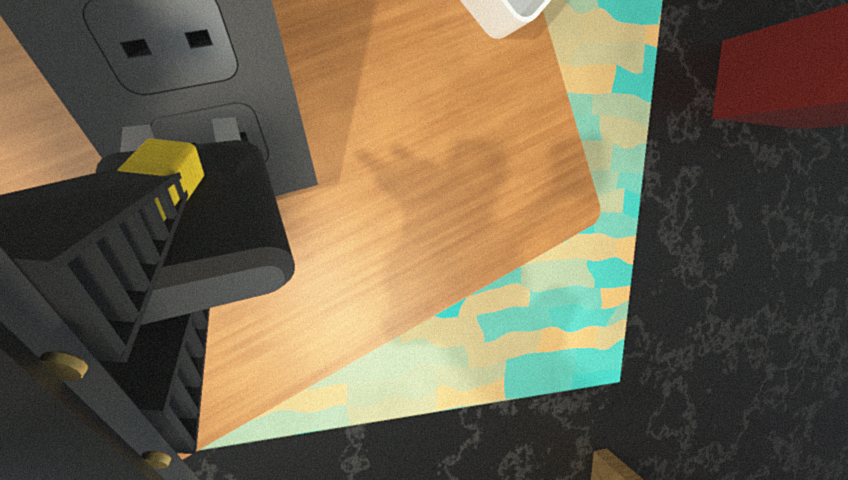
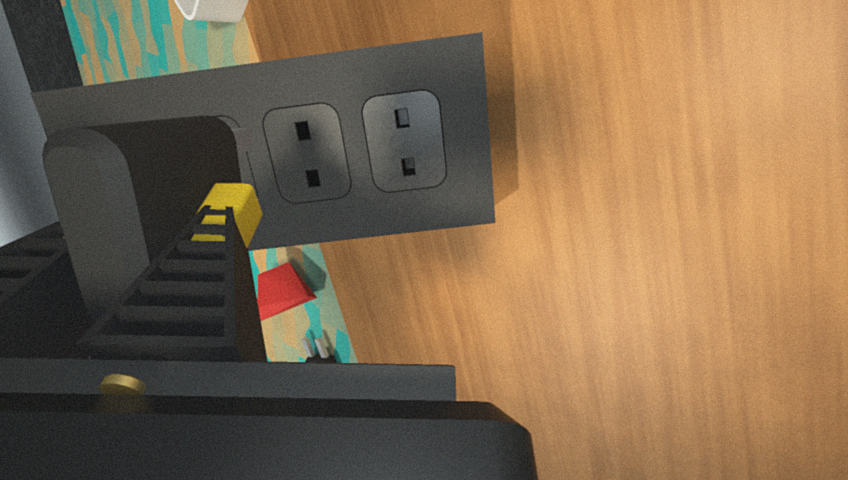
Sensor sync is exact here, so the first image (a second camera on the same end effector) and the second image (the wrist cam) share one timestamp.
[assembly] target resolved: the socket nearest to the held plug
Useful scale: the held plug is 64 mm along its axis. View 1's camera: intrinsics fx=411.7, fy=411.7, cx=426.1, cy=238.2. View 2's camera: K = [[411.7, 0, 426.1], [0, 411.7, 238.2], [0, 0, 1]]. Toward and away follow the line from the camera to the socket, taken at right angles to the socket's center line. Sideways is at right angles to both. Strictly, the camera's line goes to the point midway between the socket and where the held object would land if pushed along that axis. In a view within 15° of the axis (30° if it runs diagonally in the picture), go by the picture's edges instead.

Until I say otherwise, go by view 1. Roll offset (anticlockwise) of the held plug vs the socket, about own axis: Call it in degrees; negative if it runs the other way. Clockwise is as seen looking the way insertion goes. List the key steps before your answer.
Across its tip, its midline runs from (125, 132) to (236, 122)
Matched to the socket, that would run from (128, 138) to (234, 116)
So it's rolled about 8° clockwise
So: -8
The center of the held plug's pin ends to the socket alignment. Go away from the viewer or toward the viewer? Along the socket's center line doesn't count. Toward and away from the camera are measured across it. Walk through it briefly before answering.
View 1: tip at (183, 127), socket at (168, 43)
View 2: tip at (249, 174), socket at (308, 155)
Let g be the gap along the axis, d the offset away from view 1's camera, and s the offset to the right in view 1
s ≈ 2.7 mm
In view 1 it looks 21.6 mm out along the axis: 0.35 g + 0.94 d - 0.02 s = 21.6
In view 2 it looks 18.8 mm out along the axis: 0.31 g - 0.75 d - 0.58 s = 18.8
Solving: g = 63.9 mm, d = -0.7 mm
So: away
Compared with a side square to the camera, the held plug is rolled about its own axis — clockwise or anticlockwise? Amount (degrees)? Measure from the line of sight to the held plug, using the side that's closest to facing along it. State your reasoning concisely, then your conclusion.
Across its tip, its midline runs from (125, 132) to (236, 122)
Square to the camera, that would run from (122, 124) to (237, 130)
So it's rolled about 10° anticlockwise
So: 10° anticlockwise
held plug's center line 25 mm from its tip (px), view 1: (187, 177)
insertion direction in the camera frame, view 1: [-0.41, -0.68, 0.62]
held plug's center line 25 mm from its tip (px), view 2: (209, 192)
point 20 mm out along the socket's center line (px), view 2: (294, 161)
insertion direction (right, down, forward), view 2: [0.01, -0.33, 0.94]
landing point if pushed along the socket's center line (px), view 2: (306, 148)
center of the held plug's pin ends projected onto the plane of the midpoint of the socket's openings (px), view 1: (176, 42)
